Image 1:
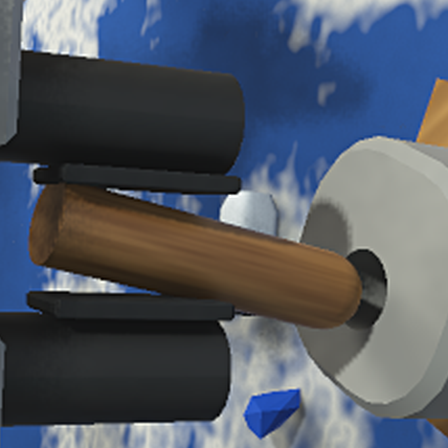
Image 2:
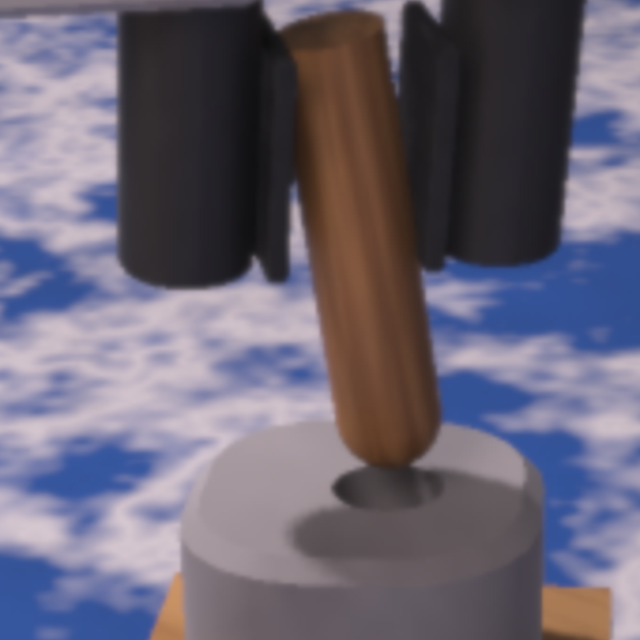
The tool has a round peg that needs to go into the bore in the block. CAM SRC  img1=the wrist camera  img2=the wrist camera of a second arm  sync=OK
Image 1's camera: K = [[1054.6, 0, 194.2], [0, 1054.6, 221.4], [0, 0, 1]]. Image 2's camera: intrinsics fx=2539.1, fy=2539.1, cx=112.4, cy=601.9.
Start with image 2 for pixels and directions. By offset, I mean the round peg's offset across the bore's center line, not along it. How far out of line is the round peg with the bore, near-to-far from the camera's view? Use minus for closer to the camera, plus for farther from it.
+0.9 mm
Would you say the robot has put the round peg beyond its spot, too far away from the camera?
Yes
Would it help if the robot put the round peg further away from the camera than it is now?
No
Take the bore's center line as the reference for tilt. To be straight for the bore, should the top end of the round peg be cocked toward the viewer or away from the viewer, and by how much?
Away from the viewer, 4°
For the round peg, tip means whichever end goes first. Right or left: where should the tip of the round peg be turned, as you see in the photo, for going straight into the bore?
left
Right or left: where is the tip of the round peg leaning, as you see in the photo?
right
